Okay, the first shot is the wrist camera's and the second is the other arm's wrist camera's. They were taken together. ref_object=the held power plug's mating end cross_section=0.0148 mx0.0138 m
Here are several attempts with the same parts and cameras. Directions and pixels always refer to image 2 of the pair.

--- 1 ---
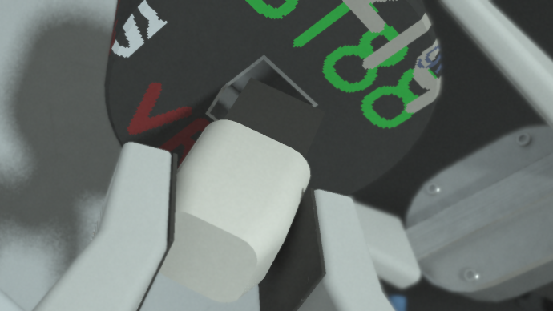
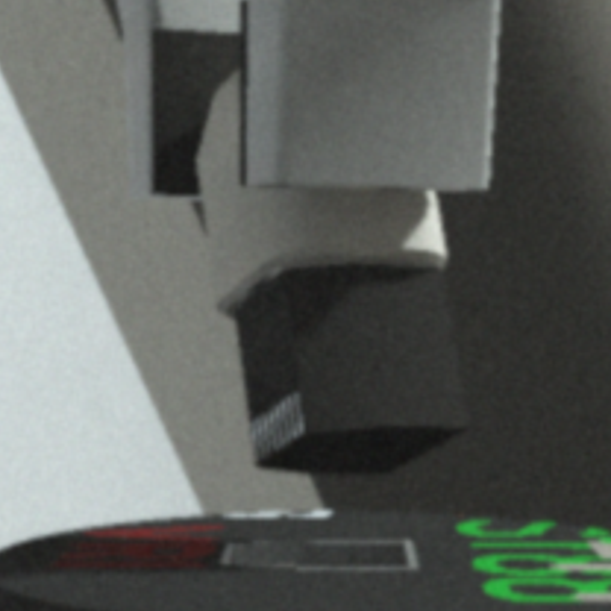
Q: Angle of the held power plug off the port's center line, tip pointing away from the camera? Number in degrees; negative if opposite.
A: -20
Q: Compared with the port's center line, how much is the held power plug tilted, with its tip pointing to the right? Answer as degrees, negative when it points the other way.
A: 8
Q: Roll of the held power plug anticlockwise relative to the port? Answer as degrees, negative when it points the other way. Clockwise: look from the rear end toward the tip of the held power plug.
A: 30
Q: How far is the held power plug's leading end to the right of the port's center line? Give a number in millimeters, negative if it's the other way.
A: 3.2
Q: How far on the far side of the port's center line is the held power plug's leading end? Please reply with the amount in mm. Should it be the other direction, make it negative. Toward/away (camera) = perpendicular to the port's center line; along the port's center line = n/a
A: 0.1
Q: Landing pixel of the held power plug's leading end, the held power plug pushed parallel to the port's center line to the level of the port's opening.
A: (355, 554)

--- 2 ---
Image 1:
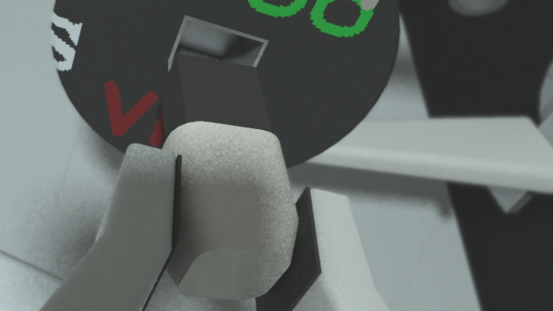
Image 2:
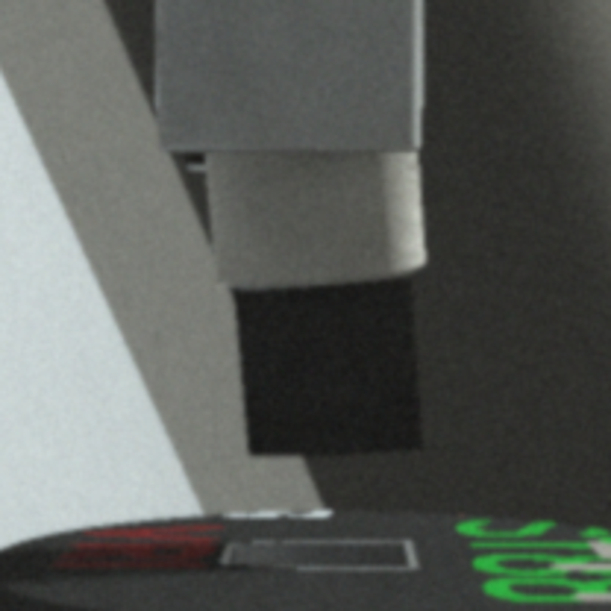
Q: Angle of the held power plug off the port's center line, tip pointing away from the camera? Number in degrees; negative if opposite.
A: 9
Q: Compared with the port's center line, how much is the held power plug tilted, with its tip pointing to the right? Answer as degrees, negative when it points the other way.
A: 5
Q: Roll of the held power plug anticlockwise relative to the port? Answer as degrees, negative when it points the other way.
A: 0
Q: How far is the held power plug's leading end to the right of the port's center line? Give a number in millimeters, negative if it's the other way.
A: 1.3
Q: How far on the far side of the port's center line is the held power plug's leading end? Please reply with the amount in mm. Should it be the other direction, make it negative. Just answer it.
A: 2.2
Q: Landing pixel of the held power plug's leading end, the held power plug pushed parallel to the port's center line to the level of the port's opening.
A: (334, 550)

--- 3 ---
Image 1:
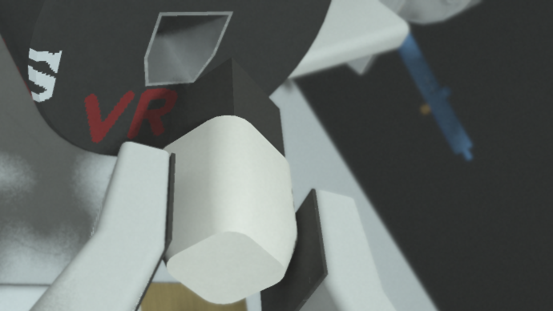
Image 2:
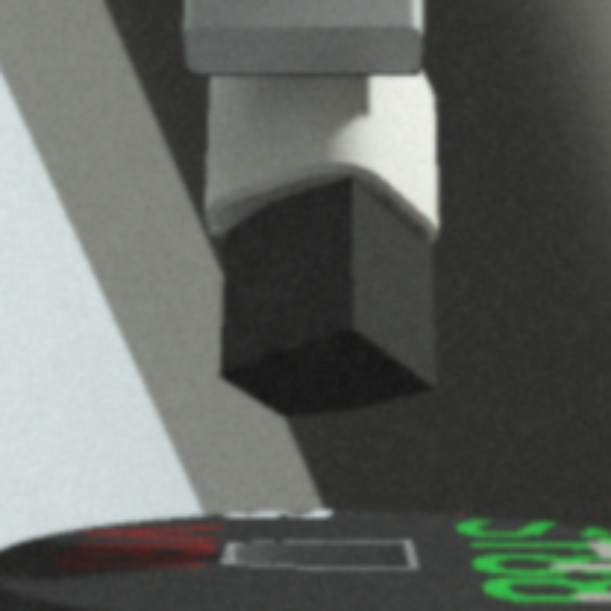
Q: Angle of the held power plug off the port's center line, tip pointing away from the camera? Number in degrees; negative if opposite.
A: -29
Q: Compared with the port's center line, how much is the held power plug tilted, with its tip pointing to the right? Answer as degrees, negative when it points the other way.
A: 0
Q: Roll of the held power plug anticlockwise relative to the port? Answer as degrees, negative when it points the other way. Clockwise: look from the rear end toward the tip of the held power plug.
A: -32
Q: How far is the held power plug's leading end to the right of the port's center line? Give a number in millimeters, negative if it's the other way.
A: 0.2
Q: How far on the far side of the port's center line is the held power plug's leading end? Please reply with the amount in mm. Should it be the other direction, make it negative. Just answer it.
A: 0.0
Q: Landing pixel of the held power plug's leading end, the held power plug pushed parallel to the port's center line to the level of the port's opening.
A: (321, 554)

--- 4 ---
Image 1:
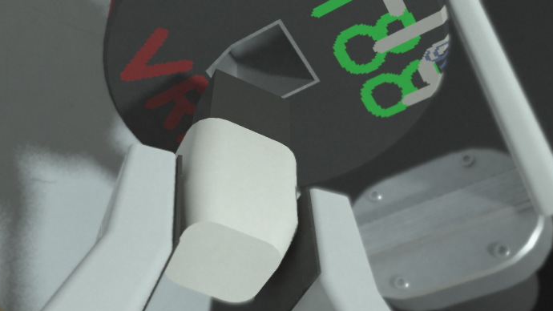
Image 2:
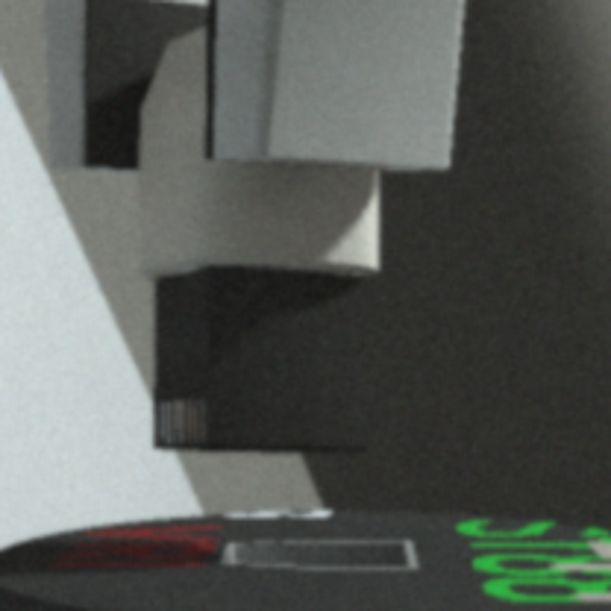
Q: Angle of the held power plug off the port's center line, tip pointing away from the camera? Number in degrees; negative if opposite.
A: -7
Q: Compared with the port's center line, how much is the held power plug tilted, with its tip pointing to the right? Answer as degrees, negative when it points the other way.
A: 0
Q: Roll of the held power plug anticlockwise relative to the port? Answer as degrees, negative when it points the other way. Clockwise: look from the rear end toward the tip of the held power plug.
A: 33
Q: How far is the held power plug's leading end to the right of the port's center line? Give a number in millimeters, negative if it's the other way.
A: -5.6
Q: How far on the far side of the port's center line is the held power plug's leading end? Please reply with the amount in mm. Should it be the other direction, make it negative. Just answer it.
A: 0.2
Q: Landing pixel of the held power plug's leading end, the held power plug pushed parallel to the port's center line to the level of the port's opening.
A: (254, 553)

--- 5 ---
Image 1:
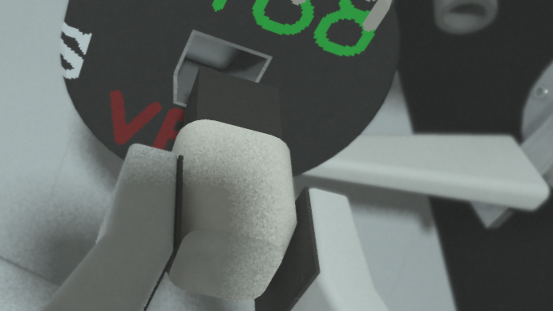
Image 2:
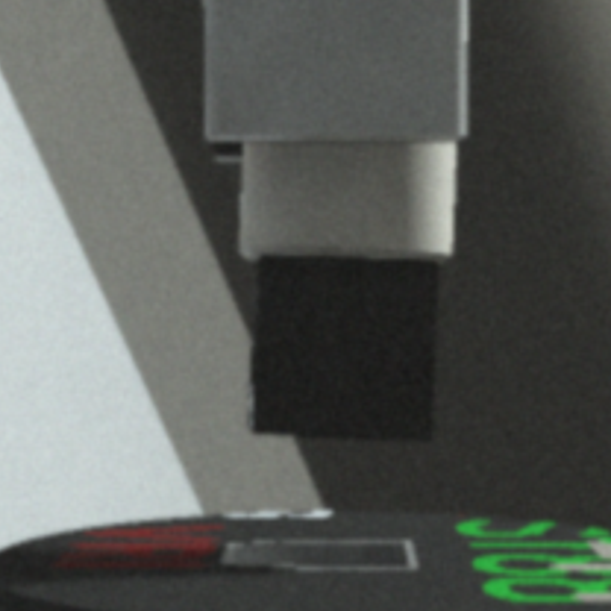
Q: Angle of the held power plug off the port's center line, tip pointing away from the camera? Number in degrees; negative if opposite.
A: -2
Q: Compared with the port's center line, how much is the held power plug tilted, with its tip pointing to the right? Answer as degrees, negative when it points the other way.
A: -2
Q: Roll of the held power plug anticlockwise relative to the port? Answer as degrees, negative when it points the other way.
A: 5
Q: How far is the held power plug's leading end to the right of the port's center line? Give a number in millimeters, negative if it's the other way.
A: 1.4
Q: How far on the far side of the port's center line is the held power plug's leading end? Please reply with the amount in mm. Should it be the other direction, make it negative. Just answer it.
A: -1.1
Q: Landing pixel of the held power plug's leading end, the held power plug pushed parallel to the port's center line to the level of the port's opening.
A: (335, 556)
